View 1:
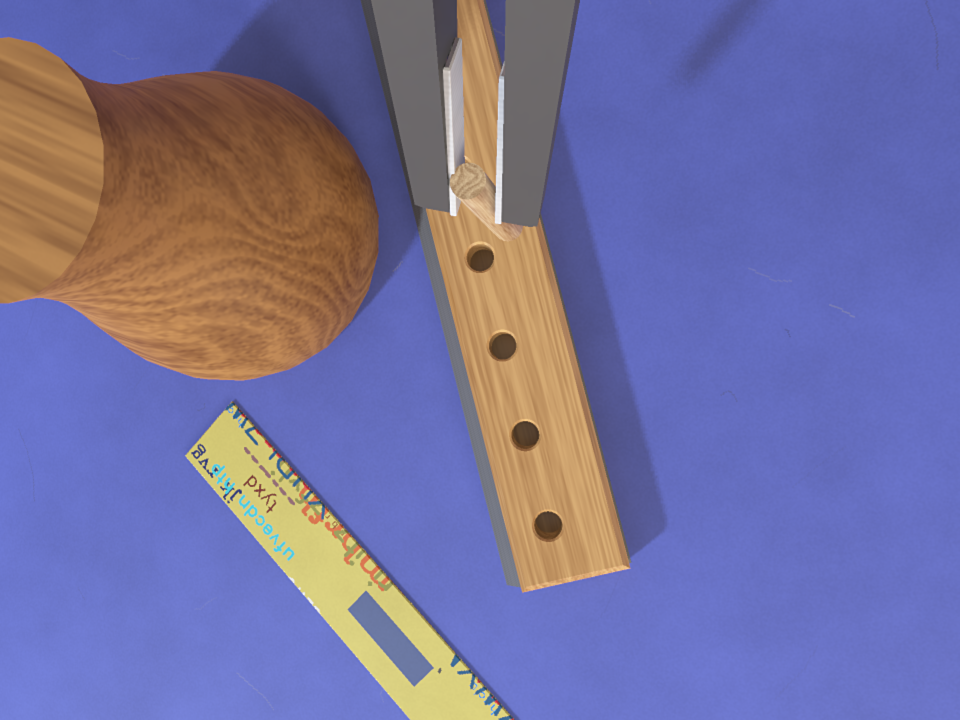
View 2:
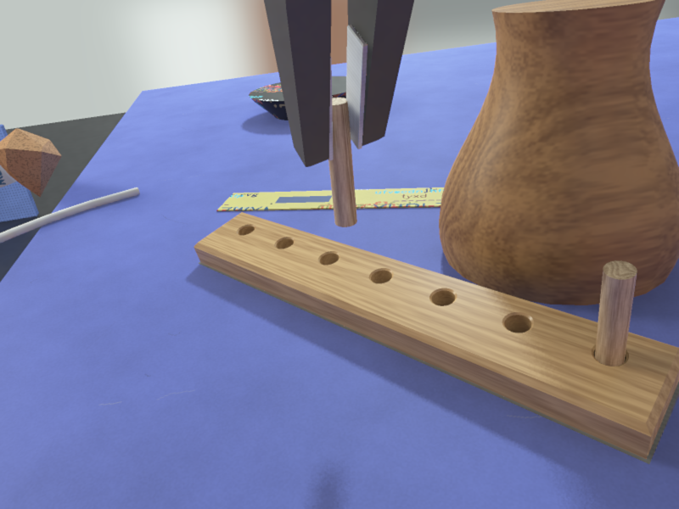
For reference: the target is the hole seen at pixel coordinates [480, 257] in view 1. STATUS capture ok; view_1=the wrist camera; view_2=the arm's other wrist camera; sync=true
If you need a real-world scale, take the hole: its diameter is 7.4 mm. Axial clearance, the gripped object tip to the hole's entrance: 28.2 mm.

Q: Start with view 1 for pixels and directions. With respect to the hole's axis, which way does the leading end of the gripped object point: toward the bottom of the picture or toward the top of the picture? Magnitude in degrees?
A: Down, 1 degree

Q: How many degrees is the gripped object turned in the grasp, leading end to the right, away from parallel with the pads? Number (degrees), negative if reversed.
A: 8

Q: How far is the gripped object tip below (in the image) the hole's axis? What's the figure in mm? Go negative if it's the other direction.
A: -2

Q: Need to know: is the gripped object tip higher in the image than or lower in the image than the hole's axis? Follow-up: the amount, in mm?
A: Higher, 2 mm

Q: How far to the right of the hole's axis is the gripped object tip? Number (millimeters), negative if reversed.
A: 9

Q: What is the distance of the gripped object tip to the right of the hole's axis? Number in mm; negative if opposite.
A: 9

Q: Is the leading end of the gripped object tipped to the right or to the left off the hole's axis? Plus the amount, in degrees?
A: Right, 8 degrees

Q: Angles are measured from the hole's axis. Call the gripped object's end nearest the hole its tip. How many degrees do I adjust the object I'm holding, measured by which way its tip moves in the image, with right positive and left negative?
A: -8°
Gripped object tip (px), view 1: [508, 226]
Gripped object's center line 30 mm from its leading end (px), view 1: [476, 190]
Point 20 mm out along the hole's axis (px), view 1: [471, 243]
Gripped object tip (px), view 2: [346, 221]
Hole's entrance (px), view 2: [381, 275]
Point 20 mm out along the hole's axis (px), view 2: [370, 227]
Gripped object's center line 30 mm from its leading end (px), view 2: [337, 124]
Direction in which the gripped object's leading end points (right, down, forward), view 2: [0.09, 0.84, 0.53]
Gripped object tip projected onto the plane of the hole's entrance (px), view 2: [363, 292]
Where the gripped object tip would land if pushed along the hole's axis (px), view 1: [515, 248]

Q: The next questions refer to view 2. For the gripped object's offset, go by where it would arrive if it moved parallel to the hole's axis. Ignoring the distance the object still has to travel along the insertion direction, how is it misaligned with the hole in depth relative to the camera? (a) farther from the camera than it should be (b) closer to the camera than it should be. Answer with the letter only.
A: b

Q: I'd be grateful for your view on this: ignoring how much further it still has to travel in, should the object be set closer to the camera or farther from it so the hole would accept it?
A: farther
